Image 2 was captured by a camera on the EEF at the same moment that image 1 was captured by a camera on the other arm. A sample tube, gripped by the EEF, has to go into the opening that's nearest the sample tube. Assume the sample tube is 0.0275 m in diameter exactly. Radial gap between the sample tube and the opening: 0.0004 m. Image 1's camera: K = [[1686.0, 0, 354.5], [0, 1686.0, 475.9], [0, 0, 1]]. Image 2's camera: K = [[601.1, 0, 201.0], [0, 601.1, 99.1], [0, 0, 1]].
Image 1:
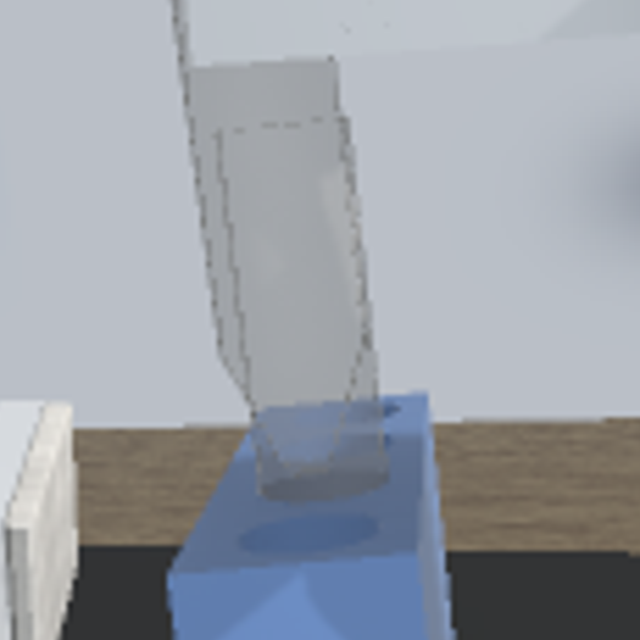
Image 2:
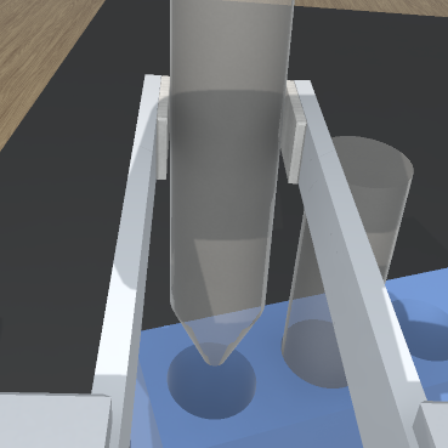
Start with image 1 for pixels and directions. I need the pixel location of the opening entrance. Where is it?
(309, 533)

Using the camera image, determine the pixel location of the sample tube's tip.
(309, 474)

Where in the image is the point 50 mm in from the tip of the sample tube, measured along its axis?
(276, 209)

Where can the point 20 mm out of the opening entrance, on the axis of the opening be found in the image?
(297, 431)

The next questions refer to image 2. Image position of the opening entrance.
(211, 378)

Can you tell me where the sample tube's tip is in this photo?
(214, 356)

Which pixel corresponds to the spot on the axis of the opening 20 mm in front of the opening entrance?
(216, 332)

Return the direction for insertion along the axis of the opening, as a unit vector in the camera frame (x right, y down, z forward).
[-0.06, 0.90, 0.44]

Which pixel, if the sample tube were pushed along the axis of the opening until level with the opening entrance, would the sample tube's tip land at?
(212, 382)

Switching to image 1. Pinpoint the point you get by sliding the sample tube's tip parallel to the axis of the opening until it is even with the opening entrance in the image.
(316, 533)

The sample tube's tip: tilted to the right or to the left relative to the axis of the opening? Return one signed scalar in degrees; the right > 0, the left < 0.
0
